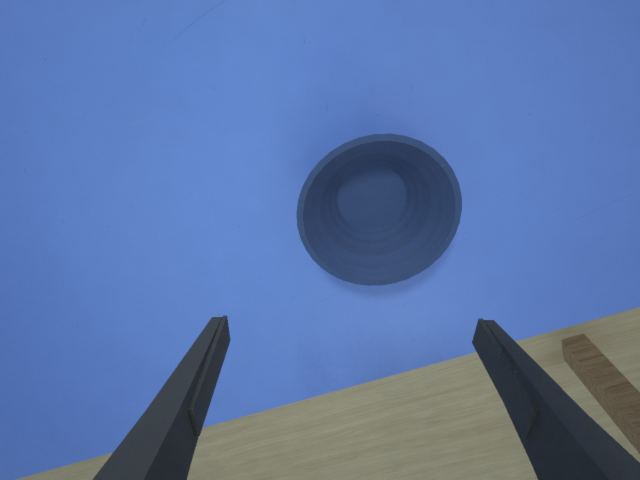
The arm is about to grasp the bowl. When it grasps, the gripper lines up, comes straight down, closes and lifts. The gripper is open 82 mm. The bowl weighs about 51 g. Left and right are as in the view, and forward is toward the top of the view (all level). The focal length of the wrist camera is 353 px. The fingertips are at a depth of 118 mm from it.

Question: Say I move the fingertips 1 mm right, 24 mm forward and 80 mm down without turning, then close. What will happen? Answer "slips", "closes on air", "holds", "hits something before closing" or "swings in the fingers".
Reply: closes on air
